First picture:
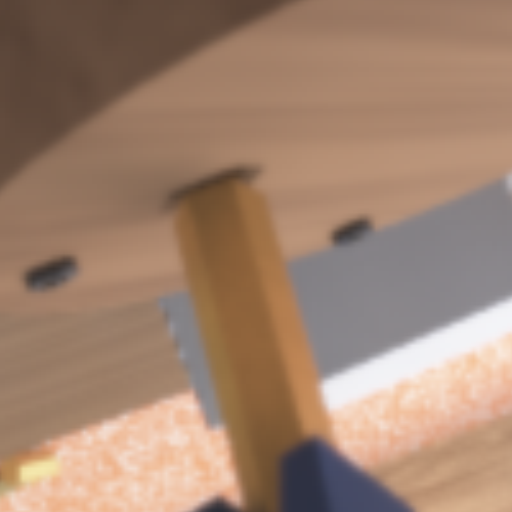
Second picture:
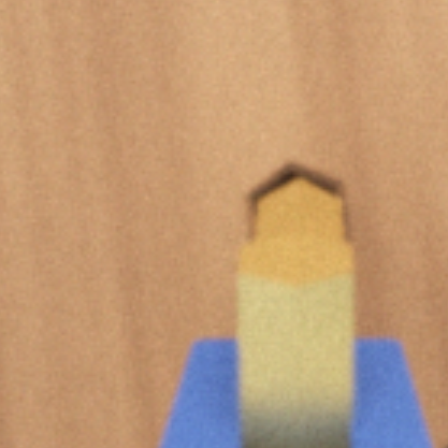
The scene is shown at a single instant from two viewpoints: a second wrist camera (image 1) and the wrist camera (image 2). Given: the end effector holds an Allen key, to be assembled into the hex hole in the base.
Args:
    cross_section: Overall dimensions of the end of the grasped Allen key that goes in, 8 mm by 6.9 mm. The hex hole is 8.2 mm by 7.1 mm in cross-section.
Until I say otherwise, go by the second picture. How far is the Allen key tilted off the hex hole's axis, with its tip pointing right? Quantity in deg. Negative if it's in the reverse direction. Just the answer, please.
5.7
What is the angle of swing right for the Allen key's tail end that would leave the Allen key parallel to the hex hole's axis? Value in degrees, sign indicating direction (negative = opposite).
5.7
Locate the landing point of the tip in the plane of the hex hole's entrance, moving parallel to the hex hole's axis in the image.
[298, 219]
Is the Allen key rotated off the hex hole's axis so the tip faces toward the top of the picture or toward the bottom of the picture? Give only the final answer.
Up
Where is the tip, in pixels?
[299, 220]
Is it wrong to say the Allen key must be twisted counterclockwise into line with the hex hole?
No
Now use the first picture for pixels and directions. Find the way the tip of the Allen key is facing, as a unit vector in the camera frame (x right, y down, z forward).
[-0.25, -0.77, 0.59]
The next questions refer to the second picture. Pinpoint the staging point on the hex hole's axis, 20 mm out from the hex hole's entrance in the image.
[325, 231]
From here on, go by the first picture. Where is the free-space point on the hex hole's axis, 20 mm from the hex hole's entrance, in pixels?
[301, 415]
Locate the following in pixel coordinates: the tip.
[217, 203]
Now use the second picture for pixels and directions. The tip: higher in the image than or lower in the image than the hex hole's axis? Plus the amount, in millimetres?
0 mm
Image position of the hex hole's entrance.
[298, 219]
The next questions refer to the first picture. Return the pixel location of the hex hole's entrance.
[212, 189]
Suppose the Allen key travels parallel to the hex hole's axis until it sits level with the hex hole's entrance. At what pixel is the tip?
[211, 189]
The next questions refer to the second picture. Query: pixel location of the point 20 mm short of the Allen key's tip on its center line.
[298, 329]
